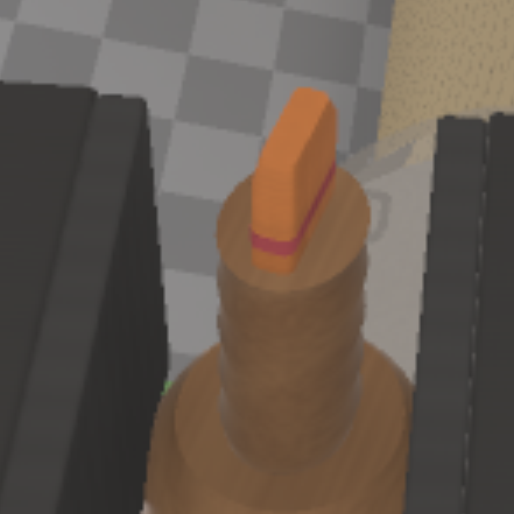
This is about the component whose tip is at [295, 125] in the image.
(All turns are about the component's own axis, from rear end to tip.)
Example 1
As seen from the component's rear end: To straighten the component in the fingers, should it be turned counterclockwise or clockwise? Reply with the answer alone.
Clockwise
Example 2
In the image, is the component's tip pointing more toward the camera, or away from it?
Toward
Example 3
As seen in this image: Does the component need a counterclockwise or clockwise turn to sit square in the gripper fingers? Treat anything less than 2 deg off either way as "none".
Counterclockwise
